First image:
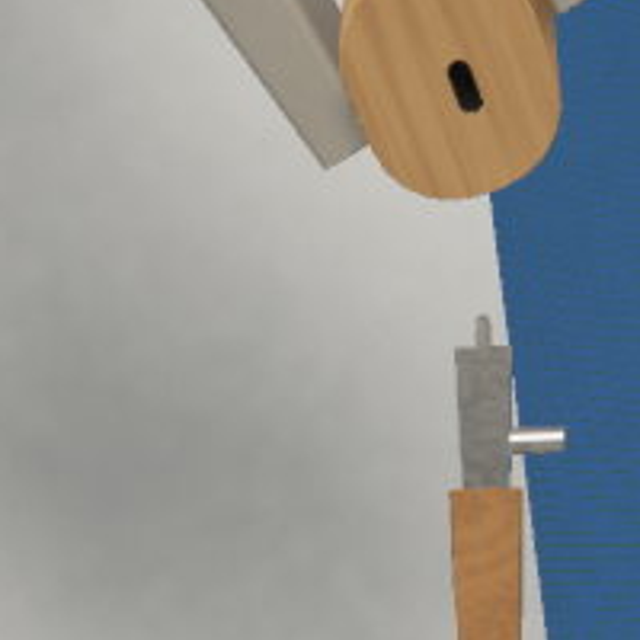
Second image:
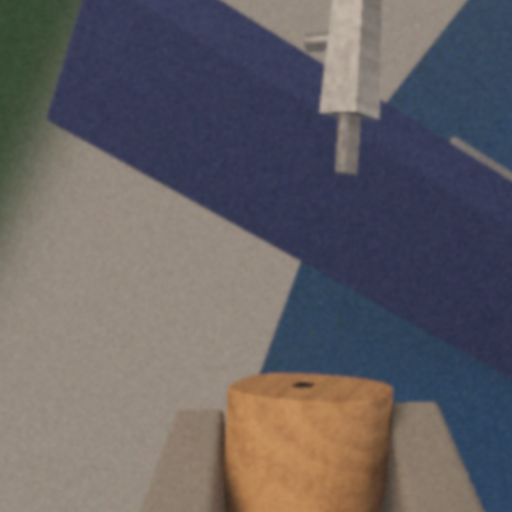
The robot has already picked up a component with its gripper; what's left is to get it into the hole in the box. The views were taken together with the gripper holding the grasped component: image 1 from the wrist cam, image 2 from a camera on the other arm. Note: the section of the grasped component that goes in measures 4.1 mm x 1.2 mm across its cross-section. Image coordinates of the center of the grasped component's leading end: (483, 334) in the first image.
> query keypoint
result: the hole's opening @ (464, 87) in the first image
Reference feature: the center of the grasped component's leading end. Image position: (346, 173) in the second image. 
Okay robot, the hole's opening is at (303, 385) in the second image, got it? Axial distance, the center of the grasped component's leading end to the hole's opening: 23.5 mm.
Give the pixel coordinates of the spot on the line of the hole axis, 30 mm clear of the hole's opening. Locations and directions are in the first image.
(467, 280)
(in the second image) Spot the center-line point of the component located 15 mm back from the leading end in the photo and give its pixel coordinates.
(355, 31)
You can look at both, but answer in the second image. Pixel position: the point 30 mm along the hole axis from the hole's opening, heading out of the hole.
(320, 100)
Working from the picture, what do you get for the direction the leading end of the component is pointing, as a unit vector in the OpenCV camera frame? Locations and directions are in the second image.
[-0.05, 0.97, 0.23]
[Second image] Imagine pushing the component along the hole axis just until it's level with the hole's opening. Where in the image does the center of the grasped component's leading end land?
(333, 376)
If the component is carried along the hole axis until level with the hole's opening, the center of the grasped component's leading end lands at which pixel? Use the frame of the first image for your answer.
(479, 184)
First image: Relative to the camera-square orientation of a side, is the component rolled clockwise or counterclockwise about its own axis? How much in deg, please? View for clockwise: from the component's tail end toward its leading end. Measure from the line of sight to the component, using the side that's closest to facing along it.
0°
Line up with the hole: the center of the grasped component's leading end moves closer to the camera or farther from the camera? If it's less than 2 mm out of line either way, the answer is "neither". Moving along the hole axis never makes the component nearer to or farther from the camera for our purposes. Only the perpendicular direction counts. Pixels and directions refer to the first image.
closer
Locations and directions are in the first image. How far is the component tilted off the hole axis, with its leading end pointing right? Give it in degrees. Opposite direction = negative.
0
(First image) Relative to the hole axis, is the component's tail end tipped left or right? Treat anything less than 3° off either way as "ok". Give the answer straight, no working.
ok
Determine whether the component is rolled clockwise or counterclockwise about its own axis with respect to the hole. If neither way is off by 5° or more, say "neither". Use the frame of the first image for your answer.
clockwise
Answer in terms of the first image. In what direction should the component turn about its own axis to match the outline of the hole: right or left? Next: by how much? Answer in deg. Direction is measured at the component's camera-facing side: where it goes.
left, 18°
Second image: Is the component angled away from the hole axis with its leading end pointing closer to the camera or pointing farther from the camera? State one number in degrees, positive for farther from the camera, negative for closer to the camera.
0
